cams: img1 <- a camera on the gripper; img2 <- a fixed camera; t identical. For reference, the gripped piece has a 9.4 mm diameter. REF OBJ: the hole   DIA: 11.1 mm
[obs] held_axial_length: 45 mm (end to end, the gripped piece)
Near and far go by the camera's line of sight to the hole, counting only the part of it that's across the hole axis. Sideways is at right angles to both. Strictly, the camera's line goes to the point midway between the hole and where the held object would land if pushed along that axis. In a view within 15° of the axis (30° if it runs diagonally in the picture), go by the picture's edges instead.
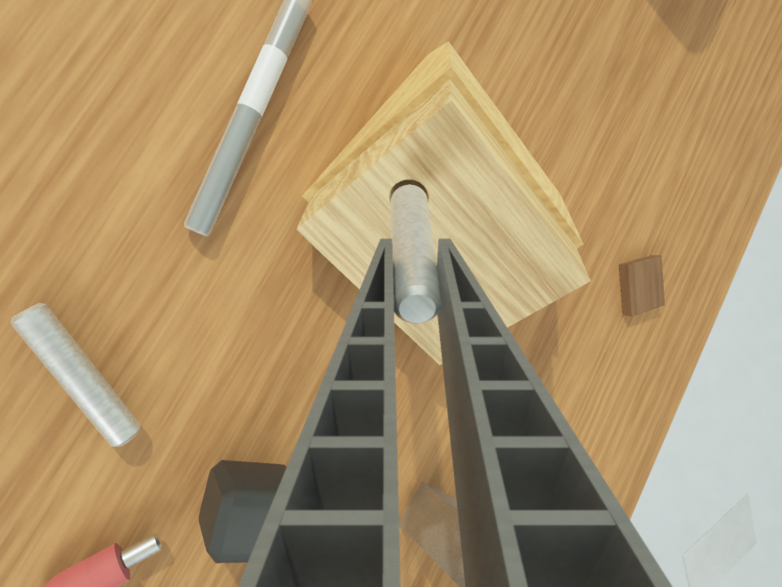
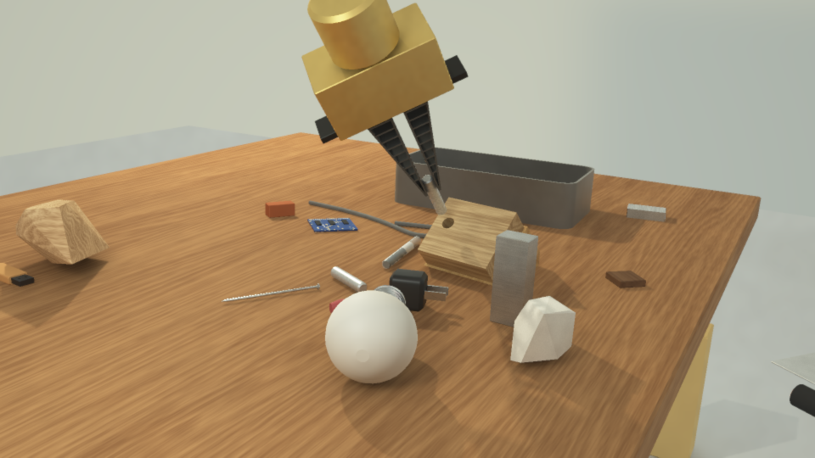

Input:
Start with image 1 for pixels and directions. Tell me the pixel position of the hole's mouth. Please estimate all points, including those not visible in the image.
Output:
[408, 198]

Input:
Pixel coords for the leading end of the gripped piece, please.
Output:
[408, 199]

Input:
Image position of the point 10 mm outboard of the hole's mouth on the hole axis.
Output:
[407, 214]

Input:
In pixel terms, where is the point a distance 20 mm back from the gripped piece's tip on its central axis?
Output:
[411, 239]

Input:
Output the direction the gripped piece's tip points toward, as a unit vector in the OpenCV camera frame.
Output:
[0.00, -0.60, 0.80]

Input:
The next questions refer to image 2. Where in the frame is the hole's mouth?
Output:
[447, 222]

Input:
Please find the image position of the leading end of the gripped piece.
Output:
[442, 211]

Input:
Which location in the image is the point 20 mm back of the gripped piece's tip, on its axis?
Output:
[435, 197]

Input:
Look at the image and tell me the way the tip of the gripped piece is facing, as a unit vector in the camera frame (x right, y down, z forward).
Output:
[0.31, 0.59, 0.75]

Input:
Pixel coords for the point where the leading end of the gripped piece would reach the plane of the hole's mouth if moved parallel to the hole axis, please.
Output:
[446, 219]

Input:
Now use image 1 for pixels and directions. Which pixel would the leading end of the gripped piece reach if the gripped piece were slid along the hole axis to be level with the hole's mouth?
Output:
[410, 182]

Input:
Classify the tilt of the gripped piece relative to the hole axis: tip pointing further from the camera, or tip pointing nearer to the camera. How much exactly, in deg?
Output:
1° nearer

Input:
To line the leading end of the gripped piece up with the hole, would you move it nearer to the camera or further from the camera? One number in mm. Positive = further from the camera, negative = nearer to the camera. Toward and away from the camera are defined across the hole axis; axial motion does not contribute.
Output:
4.9

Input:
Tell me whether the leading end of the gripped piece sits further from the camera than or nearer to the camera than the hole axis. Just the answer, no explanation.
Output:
Nearer

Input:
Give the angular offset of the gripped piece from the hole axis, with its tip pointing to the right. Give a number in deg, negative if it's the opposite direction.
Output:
-5

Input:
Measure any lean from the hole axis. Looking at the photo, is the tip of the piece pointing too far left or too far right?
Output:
It's pointing too far left.
